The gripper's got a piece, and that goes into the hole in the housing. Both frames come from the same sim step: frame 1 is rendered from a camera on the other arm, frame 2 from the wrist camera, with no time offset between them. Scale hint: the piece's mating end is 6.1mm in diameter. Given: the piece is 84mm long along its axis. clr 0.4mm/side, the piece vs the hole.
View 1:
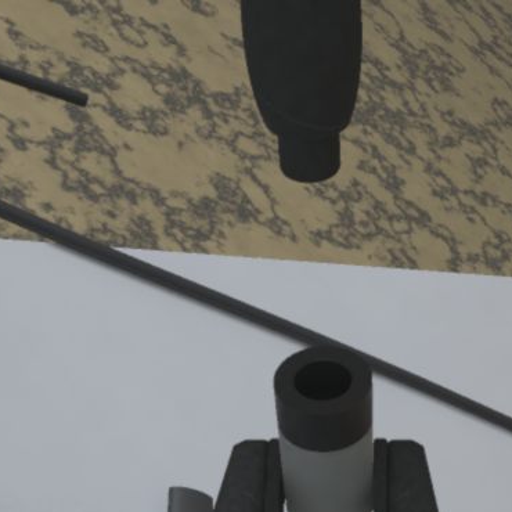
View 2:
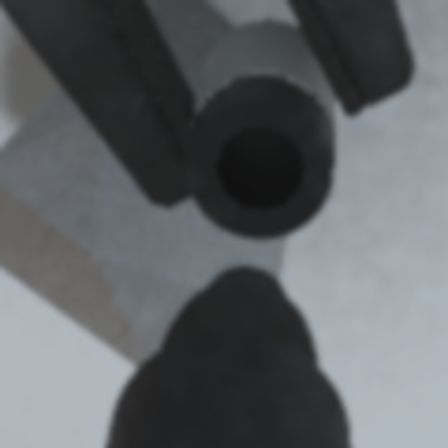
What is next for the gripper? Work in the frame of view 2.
It's lined up and straight, so slide it straight in.

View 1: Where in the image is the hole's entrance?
[322, 379]

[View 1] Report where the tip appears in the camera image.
[310, 167]

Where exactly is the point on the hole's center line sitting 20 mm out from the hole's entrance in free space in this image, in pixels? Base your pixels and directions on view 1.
[314, 243]

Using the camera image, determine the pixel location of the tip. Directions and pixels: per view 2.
[245, 304]

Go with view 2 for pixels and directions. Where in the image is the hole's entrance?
[260, 170]

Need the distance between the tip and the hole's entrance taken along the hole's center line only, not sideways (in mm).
29 mm

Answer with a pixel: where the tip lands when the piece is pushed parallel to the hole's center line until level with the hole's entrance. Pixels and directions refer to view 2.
[260, 170]

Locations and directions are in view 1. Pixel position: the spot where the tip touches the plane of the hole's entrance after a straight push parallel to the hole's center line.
[322, 379]
